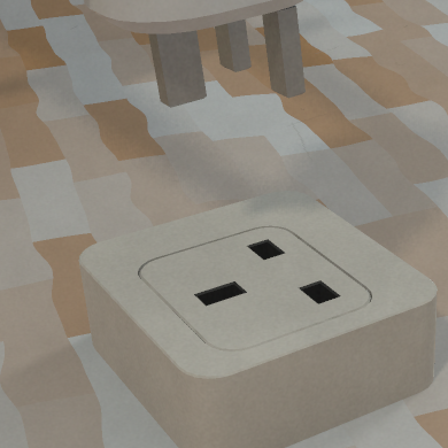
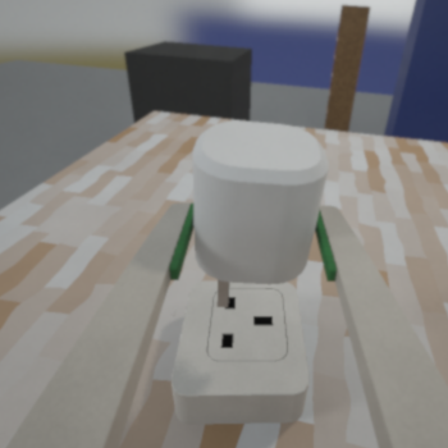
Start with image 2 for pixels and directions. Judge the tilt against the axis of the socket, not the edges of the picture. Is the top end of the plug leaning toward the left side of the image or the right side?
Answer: Right side

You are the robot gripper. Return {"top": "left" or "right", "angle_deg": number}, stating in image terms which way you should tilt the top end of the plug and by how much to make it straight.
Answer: {"top": "left", "angle_deg": 2}

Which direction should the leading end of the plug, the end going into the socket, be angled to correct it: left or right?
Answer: right

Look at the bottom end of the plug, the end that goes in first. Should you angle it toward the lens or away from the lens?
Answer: toward

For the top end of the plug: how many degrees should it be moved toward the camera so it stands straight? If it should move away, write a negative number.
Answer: -4°

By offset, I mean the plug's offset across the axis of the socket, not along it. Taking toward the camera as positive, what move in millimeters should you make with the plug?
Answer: -10.1 mm

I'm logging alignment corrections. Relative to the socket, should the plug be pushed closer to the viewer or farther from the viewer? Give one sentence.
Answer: It should be pushed farther from the viewer.
